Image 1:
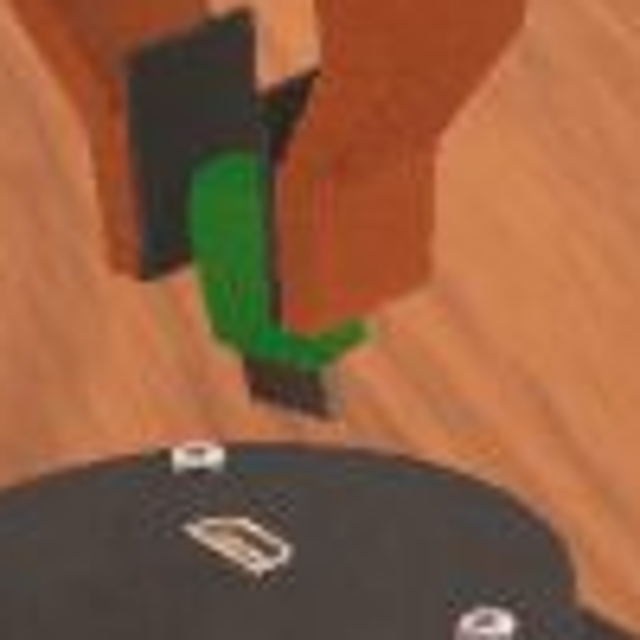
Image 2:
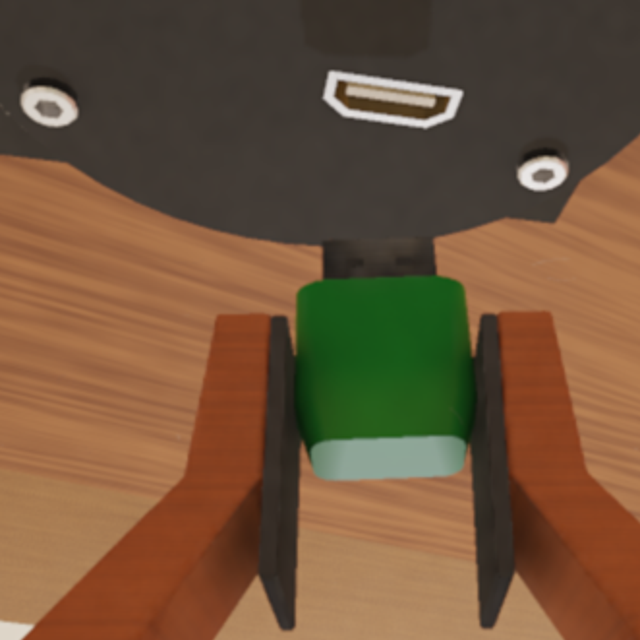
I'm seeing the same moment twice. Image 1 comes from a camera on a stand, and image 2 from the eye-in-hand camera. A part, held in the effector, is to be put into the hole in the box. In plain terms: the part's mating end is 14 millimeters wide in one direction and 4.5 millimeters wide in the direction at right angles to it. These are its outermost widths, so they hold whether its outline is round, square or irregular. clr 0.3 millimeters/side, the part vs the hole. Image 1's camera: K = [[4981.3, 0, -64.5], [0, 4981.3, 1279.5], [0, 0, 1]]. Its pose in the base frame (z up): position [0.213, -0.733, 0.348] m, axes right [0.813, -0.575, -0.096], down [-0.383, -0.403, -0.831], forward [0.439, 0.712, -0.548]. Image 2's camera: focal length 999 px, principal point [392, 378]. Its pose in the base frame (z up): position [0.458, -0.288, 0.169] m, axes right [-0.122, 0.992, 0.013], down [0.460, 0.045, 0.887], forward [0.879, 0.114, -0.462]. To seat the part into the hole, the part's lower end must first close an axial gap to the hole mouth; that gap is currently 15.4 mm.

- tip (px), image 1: [302, 403]
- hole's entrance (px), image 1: [243, 541]
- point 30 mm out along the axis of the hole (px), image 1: [228, 316]
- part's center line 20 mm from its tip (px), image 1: [273, 260]
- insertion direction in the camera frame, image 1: [0.10, 0.83, 0.55]
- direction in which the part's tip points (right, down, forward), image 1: [0.23, 0.77, 0.60]
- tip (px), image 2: [378, 249]
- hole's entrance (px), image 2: [391, 101]
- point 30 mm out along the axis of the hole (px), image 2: [394, 306]
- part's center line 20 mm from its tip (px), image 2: [384, 376]
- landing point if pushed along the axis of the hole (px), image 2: [377, 154]
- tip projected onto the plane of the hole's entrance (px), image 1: [309, 517]
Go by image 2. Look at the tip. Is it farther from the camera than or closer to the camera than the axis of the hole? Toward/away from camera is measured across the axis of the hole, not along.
farther
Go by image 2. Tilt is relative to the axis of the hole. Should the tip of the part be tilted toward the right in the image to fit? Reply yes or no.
yes
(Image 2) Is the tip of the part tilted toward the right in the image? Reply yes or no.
no
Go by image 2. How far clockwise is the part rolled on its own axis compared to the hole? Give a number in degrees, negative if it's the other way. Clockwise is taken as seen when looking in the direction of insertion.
-12
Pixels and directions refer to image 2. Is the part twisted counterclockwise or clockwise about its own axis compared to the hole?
counterclockwise
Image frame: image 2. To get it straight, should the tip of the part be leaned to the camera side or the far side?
Lean it 8° to the camera side.
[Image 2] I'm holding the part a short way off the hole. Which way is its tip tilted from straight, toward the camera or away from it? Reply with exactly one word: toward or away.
away
